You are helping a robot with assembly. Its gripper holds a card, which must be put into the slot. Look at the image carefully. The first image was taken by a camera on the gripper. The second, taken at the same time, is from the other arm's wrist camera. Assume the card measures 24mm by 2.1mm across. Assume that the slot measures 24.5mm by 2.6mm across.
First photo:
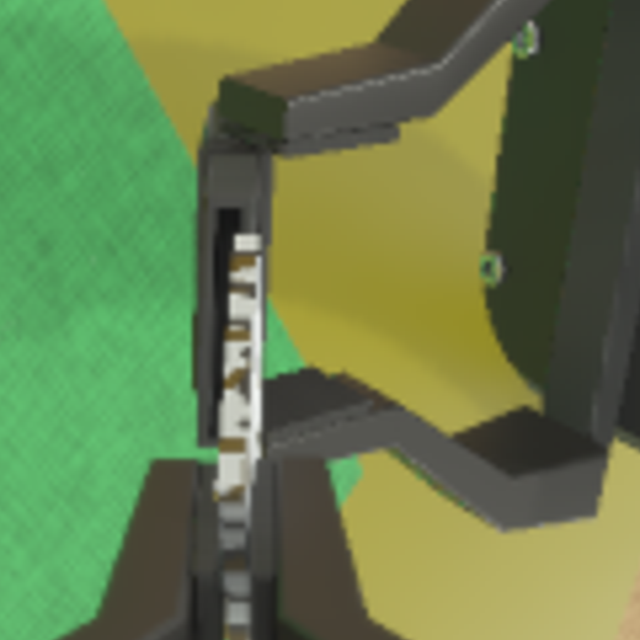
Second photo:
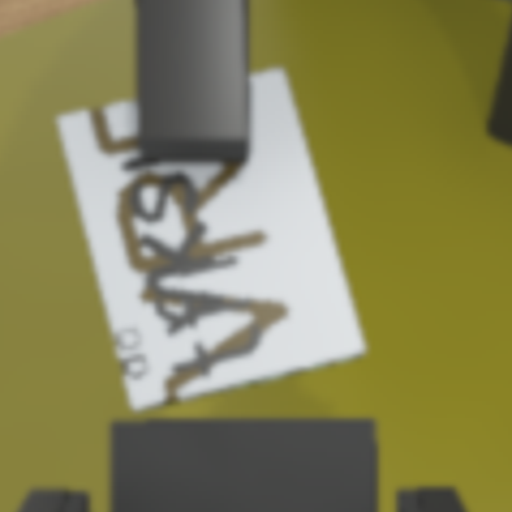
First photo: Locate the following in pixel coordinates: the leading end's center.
[249, 339]
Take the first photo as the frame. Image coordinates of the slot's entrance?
[224, 329]
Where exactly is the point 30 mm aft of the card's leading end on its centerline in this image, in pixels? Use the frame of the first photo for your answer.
[237, 581]
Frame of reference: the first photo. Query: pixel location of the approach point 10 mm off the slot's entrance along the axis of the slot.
[219, 372]
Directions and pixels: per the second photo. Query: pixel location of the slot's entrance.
[244, 422]
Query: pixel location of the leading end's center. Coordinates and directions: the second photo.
[250, 383]
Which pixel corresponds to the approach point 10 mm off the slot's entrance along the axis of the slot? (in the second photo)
[244, 329]
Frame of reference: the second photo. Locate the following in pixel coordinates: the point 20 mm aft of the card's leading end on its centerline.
[200, 201]
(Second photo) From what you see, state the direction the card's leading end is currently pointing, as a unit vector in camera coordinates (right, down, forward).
[0.26, 0.96, -0.12]
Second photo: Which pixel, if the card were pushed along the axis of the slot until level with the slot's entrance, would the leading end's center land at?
[250, 418]
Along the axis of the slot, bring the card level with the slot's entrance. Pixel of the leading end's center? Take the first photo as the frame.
[250, 324]
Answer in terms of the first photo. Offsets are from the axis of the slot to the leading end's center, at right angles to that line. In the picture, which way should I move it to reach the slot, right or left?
left
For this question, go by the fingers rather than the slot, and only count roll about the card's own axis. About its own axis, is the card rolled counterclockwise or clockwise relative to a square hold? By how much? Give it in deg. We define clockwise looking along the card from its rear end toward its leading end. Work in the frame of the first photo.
0 deg
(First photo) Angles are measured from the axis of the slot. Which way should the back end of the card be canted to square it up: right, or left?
It should be canted left.
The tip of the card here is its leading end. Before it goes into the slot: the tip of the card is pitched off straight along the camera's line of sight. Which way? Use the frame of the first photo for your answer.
Toward the lens
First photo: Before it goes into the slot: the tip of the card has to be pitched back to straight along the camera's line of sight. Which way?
Away from the lens
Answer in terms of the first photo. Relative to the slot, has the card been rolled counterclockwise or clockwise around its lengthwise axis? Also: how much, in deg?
counterclockwise, 3 deg
